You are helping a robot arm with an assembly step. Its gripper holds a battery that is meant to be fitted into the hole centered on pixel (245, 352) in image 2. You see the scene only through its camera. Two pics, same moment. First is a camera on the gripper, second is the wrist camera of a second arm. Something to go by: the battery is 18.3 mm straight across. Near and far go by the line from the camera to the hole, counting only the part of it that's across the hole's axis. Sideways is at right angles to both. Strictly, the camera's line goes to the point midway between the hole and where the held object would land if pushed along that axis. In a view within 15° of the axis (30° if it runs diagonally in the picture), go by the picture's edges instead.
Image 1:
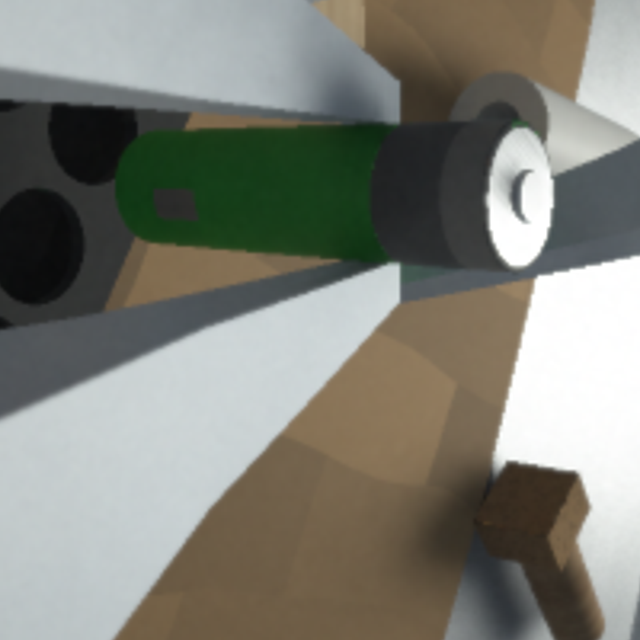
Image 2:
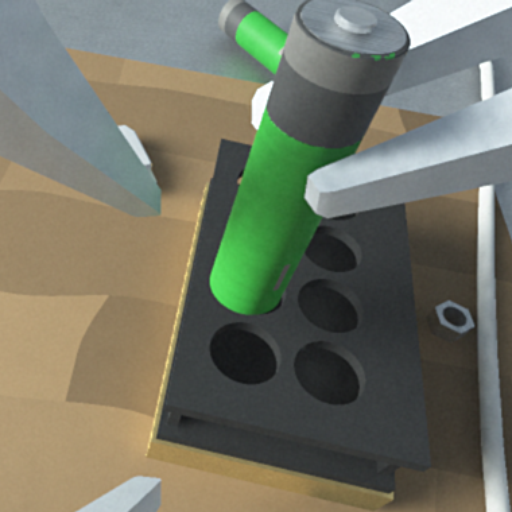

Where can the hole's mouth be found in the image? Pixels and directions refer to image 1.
(94, 129)
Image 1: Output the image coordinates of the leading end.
(157, 186)
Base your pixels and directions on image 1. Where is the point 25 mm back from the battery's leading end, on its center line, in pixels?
(271, 190)
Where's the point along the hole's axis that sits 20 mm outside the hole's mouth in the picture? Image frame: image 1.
(169, 126)
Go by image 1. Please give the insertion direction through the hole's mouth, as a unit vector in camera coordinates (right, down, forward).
[-0.81, 0.00, 0.58]
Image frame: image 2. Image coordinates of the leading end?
(245, 286)
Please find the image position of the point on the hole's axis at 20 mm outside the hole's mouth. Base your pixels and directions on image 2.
(266, 308)
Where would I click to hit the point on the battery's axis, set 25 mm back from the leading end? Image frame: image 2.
(275, 213)
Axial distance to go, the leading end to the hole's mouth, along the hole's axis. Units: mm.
16.8 mm
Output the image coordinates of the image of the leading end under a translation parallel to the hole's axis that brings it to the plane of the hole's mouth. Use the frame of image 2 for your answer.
(229, 323)
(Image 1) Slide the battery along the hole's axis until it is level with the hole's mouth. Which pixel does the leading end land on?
(95, 184)
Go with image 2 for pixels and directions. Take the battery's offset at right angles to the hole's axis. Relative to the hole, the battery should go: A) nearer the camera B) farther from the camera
A
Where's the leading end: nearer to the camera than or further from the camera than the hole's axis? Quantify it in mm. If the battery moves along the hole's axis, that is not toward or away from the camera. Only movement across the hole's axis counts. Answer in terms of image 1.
0.1 mm further
